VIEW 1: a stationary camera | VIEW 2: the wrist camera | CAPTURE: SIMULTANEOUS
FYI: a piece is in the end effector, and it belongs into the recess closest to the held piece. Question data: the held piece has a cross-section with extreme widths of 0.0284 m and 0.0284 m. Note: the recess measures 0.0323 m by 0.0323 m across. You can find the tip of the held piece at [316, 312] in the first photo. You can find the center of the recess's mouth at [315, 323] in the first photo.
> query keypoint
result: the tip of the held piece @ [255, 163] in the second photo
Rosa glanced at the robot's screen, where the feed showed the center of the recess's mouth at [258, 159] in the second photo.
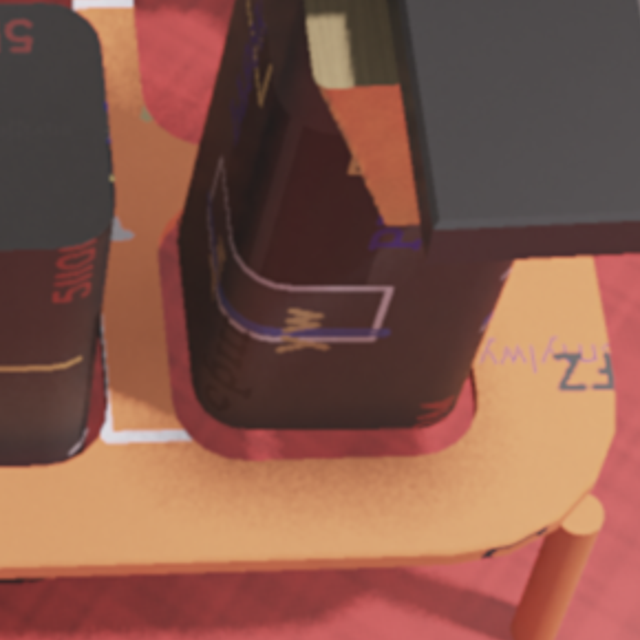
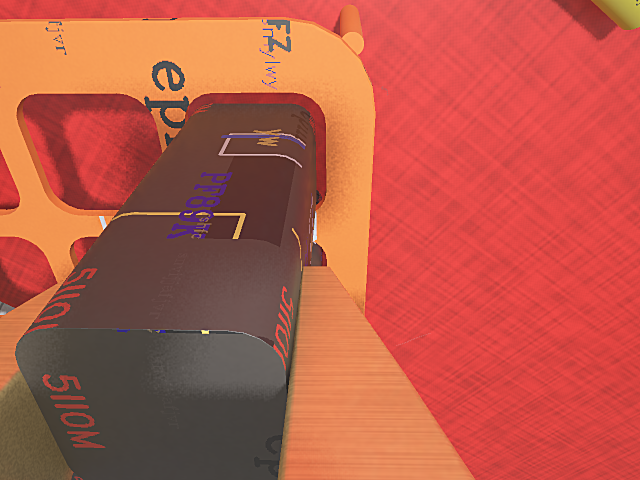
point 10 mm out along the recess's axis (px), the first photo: [326, 275]
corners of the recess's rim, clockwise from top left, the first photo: [151, 199], [446, 191], [487, 454], [177, 463]
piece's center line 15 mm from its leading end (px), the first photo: [341, 237]
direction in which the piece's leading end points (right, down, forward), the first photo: [-0.06, 0.57, 0.82]
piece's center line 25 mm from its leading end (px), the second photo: [237, 216]
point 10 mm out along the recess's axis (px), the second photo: [252, 179]
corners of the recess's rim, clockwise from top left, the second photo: [179, 92], [325, 92], [326, 216], [201, 216]
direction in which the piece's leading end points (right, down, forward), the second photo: [0.04, -0.55, 0.84]
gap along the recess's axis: 1.8 mm
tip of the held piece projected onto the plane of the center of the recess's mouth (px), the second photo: [256, 159]
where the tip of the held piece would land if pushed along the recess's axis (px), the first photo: [314, 320]
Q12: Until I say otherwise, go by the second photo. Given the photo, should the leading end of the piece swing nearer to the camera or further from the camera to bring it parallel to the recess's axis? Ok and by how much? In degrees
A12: nearer, 2°
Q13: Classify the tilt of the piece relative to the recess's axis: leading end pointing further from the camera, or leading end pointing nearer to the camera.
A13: further
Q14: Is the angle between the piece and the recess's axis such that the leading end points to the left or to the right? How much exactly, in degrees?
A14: right, 1°
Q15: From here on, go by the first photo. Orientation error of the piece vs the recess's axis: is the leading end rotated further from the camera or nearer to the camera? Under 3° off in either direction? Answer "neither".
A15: neither
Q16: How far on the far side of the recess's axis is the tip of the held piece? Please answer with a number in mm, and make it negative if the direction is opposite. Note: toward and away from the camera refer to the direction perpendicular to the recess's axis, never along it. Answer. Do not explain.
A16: 0.4
